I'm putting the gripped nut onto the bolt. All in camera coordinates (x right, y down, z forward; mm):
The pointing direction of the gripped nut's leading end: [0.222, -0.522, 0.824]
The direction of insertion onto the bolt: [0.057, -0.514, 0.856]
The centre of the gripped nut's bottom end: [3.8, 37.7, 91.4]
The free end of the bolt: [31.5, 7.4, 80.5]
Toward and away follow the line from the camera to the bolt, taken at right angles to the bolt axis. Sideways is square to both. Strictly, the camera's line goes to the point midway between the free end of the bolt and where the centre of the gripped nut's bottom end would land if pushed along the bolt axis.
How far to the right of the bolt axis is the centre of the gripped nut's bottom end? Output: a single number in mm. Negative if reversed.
-33.5

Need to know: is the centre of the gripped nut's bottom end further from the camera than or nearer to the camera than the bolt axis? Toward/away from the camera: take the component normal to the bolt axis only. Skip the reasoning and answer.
further

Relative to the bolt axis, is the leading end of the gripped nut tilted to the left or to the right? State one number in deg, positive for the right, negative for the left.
9.6
